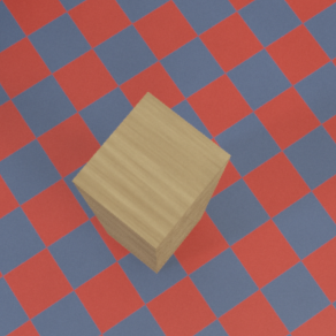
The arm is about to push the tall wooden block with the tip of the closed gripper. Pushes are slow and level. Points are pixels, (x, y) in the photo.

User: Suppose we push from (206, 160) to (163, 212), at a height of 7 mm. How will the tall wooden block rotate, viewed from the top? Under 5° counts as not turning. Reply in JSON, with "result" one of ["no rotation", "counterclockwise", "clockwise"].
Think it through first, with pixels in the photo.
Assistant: In the photo, it goes mostly down.
The center of mass is at (153, 204). Projected to the push's height, it's at (154, 223).
The push's line passes through the center of mass.
Pushing down, through the center of mass, slides it with almost no turn.
Answer: {"result": "no rotation"}
